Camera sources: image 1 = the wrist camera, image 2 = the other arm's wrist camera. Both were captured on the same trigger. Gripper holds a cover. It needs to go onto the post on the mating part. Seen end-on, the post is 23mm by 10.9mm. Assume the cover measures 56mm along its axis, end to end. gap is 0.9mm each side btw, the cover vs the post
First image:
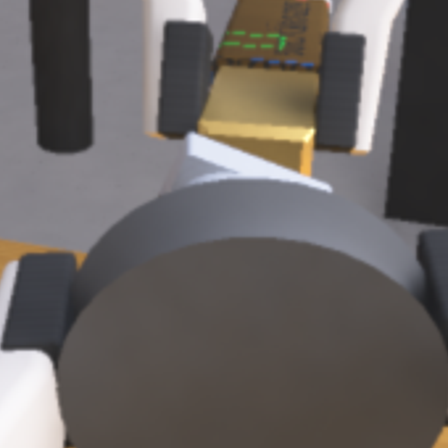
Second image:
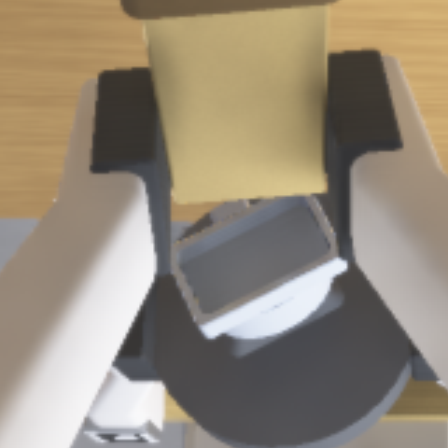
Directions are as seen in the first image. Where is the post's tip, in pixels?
x=253, y=154
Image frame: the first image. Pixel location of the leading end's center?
x=243, y=195
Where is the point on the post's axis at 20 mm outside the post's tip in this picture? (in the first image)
x=246, y=188
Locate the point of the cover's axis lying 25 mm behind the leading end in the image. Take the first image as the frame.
x=248, y=274
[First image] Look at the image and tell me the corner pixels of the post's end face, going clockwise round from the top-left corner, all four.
x=201, y=128, x=308, y=136, x=305, y=180, x=199, y=171
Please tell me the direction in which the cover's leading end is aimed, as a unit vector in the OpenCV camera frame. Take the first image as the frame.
[-0.03, -0.61, 0.79]
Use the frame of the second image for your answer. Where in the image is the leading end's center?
x=252, y=252
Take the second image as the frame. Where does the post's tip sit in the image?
x=247, y=174
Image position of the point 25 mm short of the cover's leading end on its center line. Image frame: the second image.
x=270, y=290
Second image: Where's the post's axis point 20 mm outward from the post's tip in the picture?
x=252, y=236
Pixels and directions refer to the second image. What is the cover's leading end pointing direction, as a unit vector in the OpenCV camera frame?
[-0.16, -0.36, -0.92]
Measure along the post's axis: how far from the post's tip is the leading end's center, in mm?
24.8 mm
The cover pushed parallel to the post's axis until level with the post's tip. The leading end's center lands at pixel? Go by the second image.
x=246, y=177
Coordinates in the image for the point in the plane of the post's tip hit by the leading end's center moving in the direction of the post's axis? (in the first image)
x=252, y=152
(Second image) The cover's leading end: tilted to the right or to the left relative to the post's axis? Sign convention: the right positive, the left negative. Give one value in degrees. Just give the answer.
-7
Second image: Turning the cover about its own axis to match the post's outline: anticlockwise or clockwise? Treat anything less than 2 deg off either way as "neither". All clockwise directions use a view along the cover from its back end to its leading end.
Anticlockwise
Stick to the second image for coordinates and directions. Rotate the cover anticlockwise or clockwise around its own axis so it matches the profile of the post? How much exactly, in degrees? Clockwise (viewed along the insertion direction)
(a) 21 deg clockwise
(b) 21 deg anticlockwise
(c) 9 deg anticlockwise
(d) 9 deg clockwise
b
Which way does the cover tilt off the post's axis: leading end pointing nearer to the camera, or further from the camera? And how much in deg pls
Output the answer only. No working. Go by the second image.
10 deg nearer
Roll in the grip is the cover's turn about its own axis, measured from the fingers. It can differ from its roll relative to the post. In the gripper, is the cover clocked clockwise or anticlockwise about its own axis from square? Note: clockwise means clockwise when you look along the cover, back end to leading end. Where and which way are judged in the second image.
Clockwise
